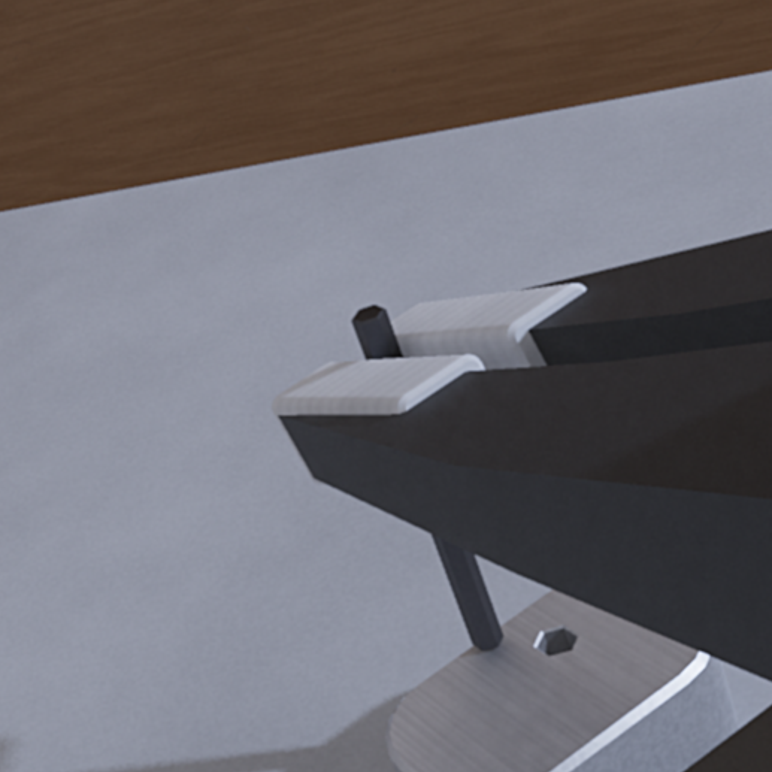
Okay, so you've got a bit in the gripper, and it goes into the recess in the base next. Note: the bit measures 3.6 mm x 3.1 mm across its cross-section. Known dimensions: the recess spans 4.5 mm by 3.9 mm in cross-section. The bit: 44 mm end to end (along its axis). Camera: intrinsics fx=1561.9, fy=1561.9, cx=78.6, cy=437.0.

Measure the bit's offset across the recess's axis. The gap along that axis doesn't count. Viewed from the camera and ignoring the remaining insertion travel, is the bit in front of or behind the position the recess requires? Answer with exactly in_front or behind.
behind
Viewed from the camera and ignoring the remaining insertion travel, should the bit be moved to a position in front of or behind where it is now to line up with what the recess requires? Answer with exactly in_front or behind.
in_front
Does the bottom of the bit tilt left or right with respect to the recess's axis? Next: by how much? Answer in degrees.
0°
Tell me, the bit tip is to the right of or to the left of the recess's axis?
Left
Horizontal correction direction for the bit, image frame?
right
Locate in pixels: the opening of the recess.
[556, 640]
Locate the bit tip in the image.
[488, 641]
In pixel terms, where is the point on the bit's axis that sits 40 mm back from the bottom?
[379, 345]
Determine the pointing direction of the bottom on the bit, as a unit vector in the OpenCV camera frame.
[0.39, 0.79, 0.47]
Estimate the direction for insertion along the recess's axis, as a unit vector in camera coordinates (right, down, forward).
[0.39, 0.79, 0.47]
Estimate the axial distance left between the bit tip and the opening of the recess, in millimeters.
0 mm
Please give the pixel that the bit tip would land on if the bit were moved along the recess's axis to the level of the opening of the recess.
[488, 642]
